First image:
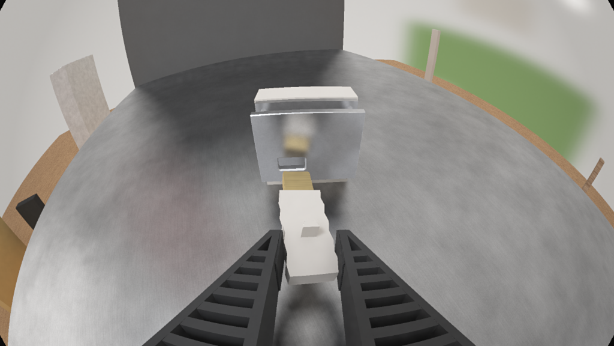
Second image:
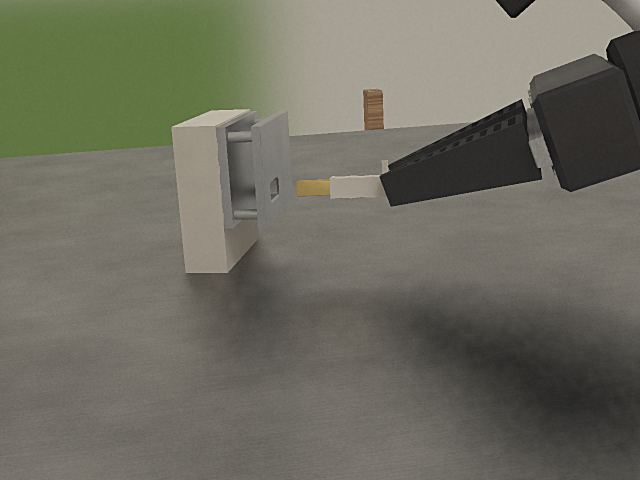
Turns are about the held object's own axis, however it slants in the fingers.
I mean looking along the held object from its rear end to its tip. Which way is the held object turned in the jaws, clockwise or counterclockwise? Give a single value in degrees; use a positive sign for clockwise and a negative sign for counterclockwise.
+9
